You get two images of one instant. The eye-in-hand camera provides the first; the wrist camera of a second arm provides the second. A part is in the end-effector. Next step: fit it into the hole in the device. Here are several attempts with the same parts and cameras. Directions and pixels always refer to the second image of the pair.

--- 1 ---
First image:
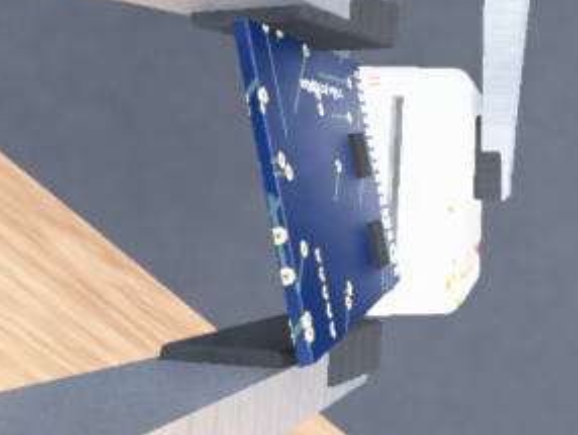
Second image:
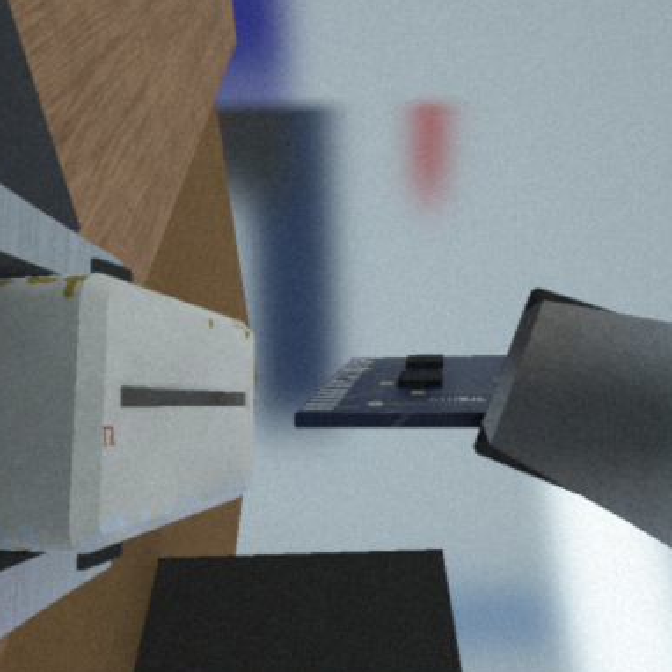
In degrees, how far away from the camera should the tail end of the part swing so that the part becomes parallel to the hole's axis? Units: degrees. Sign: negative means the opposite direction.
-3
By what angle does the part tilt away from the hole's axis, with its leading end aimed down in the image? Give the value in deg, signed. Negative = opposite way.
0
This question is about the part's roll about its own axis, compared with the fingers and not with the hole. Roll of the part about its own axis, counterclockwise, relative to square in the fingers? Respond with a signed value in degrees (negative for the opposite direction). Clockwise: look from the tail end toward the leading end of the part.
13
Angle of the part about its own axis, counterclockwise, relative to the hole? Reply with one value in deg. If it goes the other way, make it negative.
13
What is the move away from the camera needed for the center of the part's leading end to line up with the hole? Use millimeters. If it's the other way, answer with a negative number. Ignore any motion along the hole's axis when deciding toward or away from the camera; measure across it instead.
3.7
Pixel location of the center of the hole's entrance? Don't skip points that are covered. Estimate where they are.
[198, 397]
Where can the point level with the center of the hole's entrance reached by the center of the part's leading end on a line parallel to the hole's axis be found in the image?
[187, 387]
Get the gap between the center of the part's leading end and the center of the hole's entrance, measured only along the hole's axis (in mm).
21.2

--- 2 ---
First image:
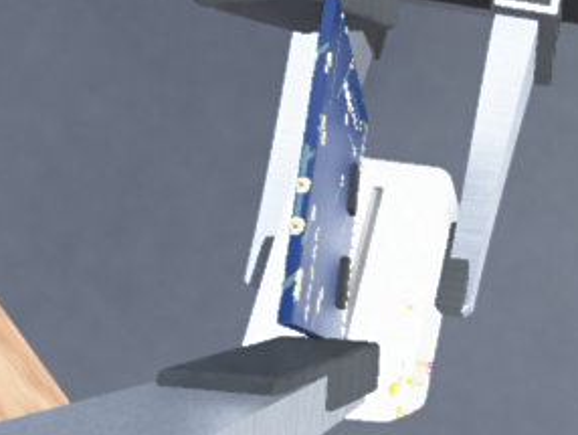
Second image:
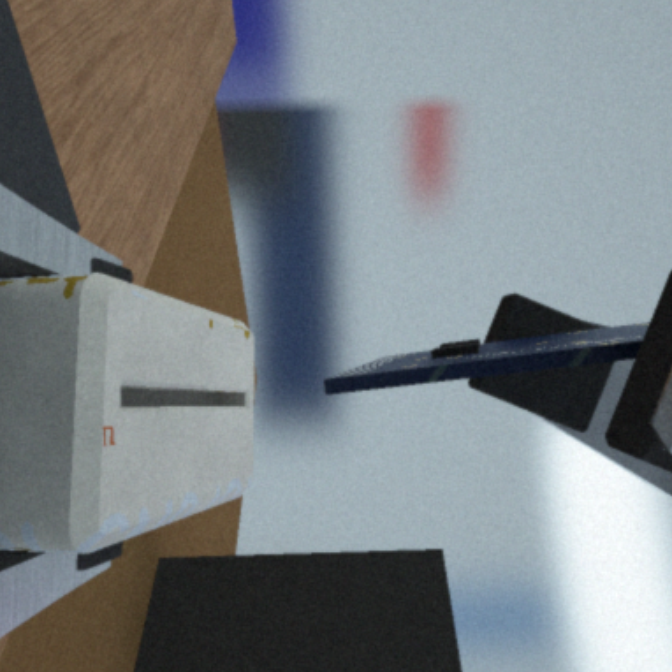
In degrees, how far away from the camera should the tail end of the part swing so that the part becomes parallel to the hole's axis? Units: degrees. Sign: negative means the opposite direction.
1
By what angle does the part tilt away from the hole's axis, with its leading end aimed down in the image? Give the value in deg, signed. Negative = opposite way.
6
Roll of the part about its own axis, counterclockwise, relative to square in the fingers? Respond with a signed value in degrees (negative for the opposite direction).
-1
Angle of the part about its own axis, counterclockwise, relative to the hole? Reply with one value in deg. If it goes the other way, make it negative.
8
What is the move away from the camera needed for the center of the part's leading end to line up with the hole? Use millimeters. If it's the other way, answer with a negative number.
6.3
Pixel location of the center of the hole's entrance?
[198, 397]
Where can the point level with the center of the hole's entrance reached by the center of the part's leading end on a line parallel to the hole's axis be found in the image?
[178, 375]
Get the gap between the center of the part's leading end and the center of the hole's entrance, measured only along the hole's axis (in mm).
26.3

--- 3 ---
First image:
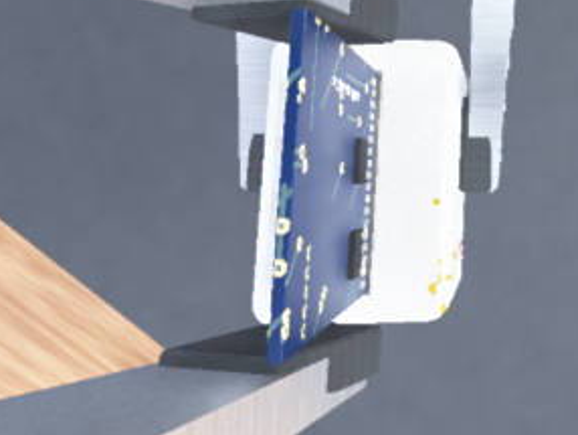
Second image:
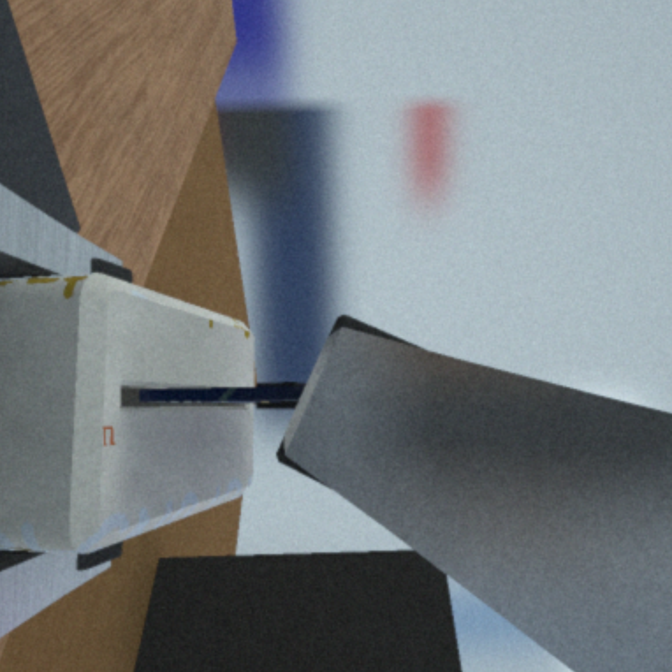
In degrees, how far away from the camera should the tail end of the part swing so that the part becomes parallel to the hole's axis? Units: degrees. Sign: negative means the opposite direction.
0
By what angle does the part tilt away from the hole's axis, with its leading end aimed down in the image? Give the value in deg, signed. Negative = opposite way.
0
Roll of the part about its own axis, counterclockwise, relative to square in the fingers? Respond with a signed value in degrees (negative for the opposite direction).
0
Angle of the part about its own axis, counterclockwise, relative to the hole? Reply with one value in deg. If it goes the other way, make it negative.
0
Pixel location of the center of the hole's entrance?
[198, 397]
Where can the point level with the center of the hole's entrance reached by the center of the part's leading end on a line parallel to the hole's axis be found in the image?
[198, 397]
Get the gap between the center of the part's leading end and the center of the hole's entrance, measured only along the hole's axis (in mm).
1.7

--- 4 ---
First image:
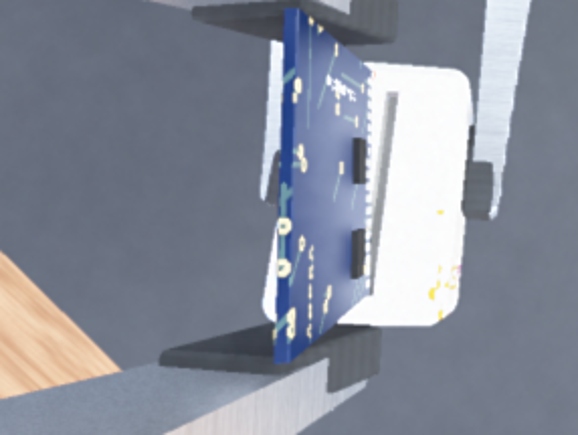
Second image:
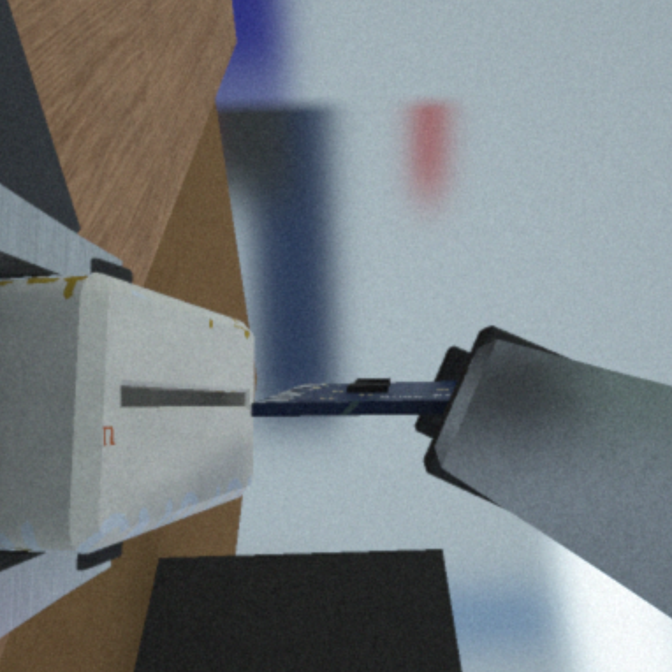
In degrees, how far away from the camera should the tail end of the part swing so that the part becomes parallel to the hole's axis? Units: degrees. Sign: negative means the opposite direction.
-8
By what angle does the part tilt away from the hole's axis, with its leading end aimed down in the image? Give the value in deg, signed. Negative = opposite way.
0
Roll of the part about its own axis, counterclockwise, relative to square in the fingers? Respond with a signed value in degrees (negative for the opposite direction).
2
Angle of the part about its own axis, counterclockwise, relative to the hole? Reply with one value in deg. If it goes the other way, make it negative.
5
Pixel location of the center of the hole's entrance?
[198, 397]
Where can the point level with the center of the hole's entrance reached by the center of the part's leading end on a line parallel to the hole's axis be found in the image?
[198, 398]
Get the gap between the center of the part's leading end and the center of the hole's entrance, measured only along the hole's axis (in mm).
13.3

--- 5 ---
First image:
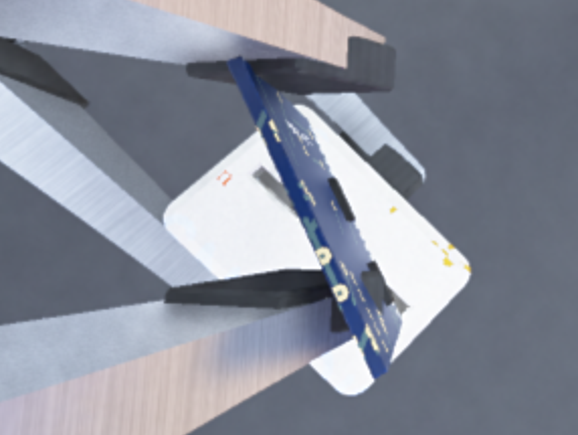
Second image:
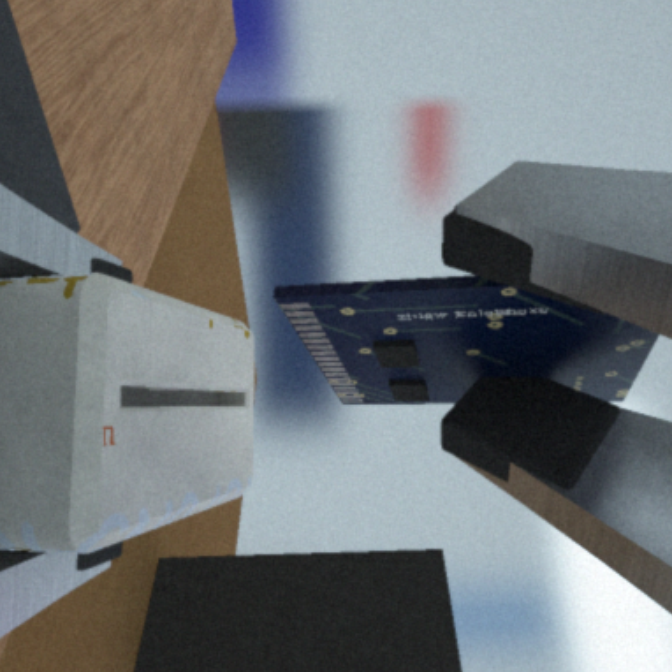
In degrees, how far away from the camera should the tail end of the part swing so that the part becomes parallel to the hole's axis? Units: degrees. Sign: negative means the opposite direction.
0
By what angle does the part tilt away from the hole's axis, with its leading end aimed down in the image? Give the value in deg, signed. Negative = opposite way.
0
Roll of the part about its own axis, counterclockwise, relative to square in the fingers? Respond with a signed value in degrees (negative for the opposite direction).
27
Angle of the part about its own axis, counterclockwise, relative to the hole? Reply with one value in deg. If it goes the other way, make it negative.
-19
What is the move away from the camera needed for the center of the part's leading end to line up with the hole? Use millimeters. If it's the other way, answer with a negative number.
-1.6
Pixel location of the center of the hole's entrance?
[198, 397]
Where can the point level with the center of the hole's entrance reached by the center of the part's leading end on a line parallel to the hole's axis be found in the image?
[203, 359]
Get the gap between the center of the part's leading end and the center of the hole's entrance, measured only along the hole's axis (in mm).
17.7

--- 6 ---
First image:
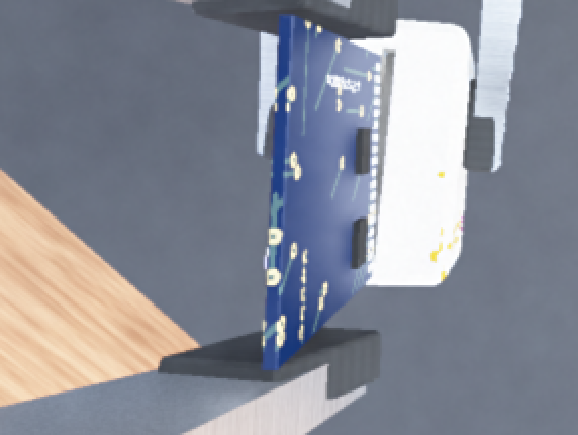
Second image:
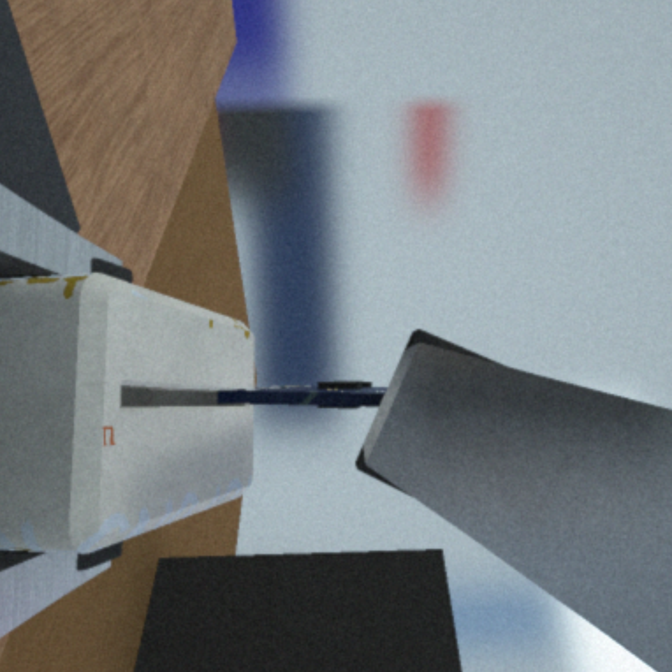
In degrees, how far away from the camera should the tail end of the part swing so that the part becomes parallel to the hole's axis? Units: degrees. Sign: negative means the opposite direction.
-5
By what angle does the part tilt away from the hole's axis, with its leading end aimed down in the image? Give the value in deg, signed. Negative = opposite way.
-2
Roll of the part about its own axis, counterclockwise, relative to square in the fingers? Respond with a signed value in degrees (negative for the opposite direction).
0
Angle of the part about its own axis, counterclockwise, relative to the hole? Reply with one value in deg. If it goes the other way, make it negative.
3
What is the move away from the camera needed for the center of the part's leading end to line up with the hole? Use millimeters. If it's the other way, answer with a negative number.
-2.8
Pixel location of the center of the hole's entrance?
[198, 397]
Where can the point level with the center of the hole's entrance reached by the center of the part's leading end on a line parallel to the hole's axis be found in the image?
[207, 393]
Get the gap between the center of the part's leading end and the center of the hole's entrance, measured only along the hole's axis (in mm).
8.9
